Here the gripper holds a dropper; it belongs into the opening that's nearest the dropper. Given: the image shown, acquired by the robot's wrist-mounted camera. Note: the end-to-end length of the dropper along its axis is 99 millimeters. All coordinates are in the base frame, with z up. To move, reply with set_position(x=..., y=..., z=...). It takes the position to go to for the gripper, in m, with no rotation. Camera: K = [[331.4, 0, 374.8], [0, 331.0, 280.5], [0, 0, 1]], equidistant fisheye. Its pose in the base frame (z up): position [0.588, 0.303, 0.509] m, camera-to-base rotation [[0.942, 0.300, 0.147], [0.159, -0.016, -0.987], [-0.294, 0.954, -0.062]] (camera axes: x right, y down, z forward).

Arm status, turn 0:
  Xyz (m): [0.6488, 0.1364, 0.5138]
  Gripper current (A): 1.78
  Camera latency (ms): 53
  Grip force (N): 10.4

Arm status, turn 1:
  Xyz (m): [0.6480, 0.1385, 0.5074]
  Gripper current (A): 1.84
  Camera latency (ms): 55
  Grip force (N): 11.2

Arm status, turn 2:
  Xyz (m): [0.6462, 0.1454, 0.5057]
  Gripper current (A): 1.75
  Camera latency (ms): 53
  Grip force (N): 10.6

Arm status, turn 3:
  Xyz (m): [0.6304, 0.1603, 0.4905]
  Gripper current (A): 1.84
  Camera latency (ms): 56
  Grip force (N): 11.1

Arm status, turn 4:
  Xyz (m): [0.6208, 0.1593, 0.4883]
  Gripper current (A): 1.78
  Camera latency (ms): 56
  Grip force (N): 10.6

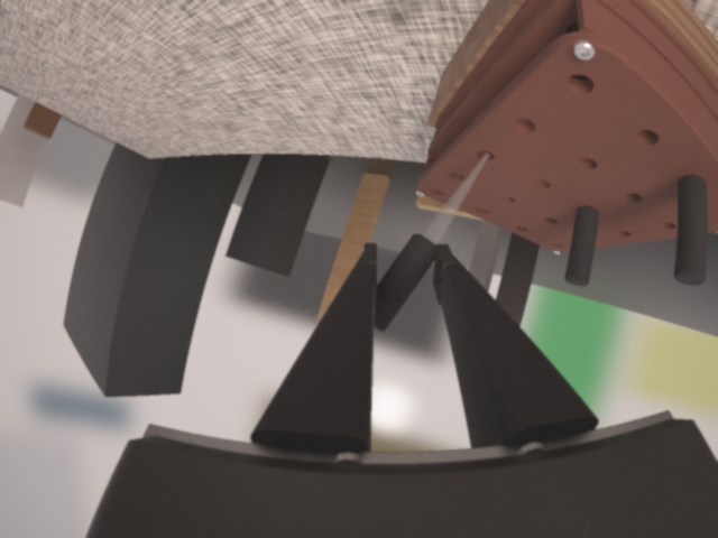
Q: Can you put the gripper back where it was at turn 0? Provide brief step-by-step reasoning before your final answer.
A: Now at [0.6208, 0.1593, 0.4883]
Move by [0.0280, -0.0229, 0.0255]
x: 0.6208 + 0.0280 = 0.6488
y: 0.1593 - 0.0229 = 0.1364
z: 0.4883 + 0.0255 = 0.5138
Answer: set_position(x=0.6488, y=0.1364, z=0.5138)
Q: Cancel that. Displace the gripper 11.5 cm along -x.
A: set_position(x=0.5058, y=0.1593, z=0.4883)
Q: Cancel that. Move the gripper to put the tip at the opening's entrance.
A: set_position(x=0.6215, y=0.1550, z=0.4869)
